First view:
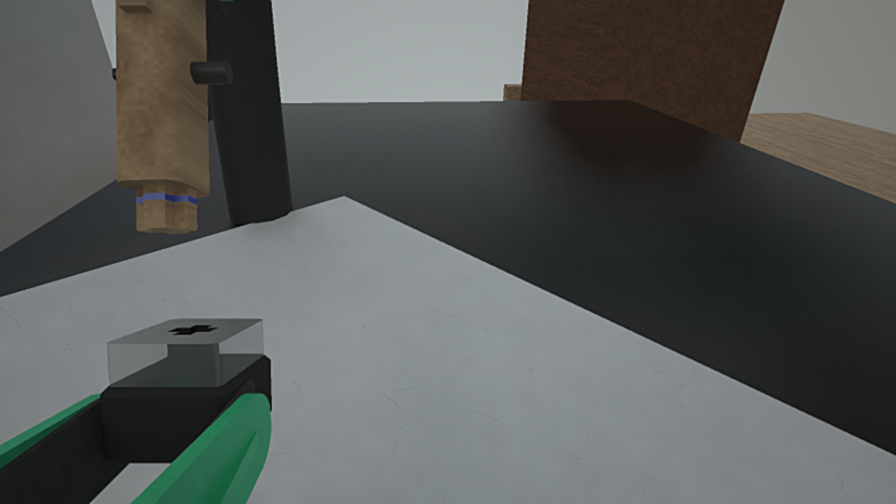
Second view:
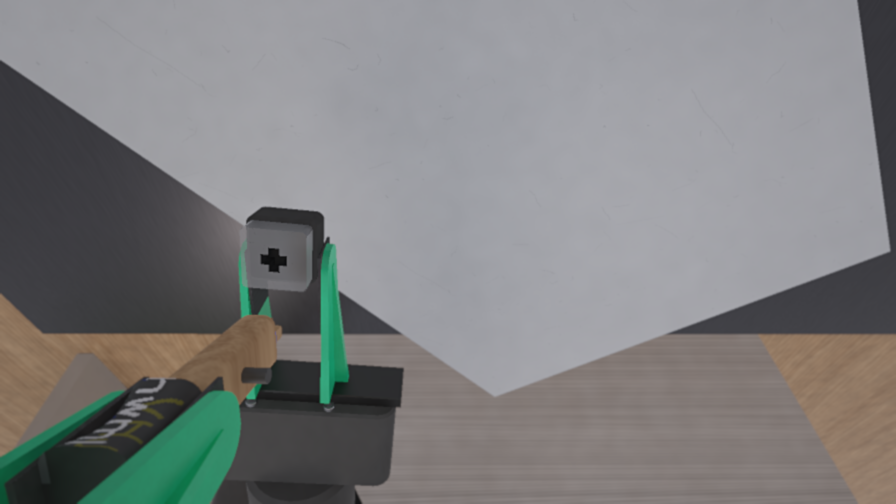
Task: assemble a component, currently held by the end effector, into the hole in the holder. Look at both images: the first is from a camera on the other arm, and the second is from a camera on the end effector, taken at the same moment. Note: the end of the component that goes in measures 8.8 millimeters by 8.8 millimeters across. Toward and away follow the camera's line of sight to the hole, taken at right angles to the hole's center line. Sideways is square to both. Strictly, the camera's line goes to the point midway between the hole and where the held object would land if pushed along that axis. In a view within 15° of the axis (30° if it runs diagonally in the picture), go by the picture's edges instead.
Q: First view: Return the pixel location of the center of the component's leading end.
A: (167, 230)

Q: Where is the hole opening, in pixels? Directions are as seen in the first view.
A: (193, 329)

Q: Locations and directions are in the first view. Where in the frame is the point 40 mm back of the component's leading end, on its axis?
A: (164, 19)

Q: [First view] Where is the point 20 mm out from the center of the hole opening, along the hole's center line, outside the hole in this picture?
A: (189, 238)

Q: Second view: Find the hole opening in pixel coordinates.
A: (273, 260)

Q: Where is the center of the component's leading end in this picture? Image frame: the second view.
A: (268, 330)

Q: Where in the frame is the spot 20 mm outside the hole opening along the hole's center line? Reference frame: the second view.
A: (253, 284)

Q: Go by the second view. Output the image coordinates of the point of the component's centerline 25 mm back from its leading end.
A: (231, 366)

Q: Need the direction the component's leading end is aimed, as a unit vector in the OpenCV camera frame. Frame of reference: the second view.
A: [0.00, -0.21, 0.98]

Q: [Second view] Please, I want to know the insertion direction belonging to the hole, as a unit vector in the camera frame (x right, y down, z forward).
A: [-0.05, -0.35, 0.94]

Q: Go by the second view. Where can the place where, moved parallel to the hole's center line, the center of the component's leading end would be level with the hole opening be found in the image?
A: (287, 299)

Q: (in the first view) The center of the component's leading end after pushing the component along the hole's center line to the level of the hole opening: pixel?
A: (172, 349)

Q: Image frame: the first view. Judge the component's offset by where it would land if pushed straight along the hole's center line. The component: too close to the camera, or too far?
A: Too close

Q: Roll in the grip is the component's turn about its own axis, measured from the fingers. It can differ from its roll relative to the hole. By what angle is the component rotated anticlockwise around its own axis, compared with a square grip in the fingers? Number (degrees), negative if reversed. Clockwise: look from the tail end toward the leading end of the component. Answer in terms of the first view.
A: 0

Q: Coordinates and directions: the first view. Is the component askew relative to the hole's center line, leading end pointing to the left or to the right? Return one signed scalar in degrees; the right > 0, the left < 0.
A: -1

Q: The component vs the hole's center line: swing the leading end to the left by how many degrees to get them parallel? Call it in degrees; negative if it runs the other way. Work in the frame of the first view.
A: -1

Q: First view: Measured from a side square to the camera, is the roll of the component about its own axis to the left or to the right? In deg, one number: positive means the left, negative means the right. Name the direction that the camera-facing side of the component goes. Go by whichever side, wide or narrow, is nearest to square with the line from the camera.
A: 26

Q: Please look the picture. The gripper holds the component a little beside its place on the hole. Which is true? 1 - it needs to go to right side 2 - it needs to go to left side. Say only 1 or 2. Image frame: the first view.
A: 1

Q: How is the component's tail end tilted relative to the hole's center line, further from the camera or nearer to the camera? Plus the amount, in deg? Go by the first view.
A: Further, 8°

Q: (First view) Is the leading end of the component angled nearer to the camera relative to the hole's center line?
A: Yes

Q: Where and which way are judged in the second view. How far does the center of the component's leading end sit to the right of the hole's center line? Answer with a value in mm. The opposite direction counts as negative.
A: 3

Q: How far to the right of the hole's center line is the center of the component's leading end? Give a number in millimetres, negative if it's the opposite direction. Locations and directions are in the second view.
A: 3

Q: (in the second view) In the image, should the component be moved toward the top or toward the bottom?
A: Top

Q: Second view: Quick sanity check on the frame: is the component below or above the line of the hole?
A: Below
